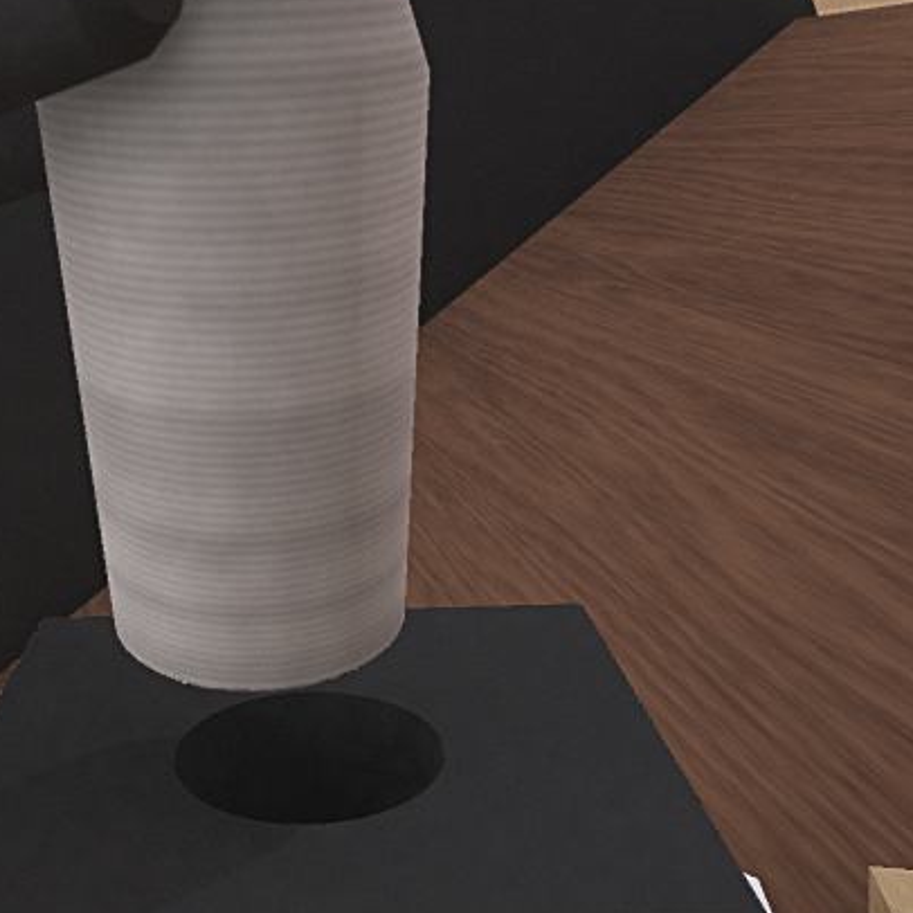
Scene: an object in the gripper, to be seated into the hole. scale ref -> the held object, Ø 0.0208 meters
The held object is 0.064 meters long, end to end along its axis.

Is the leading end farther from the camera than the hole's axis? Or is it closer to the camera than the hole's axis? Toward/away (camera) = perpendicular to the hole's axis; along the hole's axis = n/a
Closer
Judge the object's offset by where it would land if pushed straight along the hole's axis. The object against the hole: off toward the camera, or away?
toward the camera
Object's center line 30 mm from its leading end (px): [235, 133]
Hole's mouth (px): [309, 750]
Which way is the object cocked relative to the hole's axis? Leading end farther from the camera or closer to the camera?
Farther
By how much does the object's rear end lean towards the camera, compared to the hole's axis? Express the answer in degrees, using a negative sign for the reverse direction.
8
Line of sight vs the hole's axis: 61 degrees
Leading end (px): [260, 614]
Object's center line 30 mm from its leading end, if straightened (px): [233, 128]
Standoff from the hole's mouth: 12.8 mm
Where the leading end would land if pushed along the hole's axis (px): [269, 767]
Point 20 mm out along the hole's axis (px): [300, 504]
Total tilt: 8 degrees
